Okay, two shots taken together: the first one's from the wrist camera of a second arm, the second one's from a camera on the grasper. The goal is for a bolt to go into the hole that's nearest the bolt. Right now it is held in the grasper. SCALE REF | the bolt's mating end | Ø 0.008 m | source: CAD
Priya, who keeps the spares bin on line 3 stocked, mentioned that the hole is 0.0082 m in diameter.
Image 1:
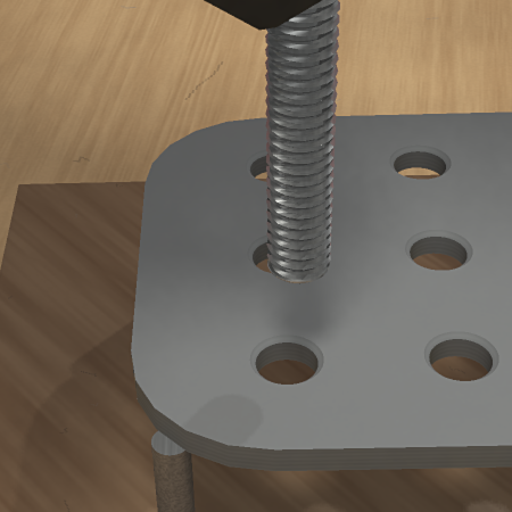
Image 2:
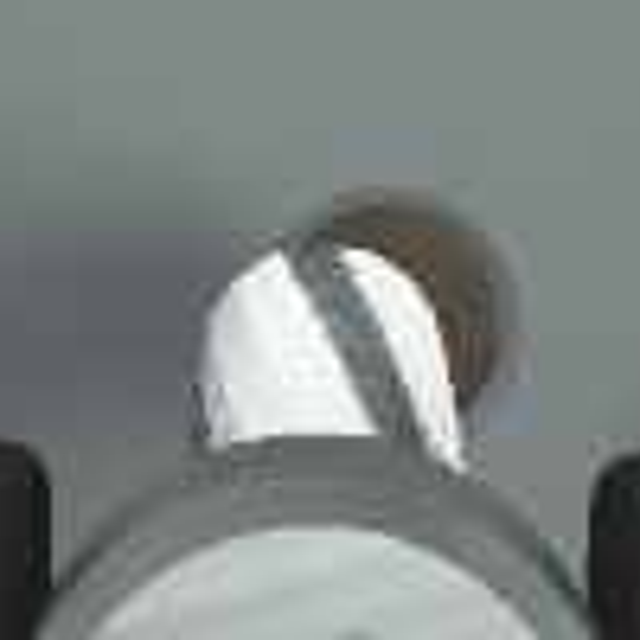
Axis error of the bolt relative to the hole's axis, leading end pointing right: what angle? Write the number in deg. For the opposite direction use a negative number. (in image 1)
0

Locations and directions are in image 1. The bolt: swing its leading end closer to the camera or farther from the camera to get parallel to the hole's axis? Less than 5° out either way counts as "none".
none

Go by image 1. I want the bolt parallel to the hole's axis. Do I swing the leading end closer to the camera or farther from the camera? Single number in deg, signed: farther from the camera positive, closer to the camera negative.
-1

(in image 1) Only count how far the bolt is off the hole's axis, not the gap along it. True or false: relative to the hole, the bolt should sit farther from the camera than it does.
False
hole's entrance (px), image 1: (286, 359)
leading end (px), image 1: (298, 264)
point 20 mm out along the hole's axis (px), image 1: (287, 236)
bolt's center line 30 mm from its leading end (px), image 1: (301, 50)
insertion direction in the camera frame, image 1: [0.03, 0.75, 0.66]
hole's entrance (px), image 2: (385, 326)
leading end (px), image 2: (321, 367)
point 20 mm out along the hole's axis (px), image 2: (378, 431)
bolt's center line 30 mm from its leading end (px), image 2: (318, 569)
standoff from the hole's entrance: 1.44 cm
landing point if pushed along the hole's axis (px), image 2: (333, 298)
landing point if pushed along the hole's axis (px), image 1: (297, 351)

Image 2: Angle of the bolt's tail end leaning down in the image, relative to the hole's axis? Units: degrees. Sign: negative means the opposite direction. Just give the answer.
0
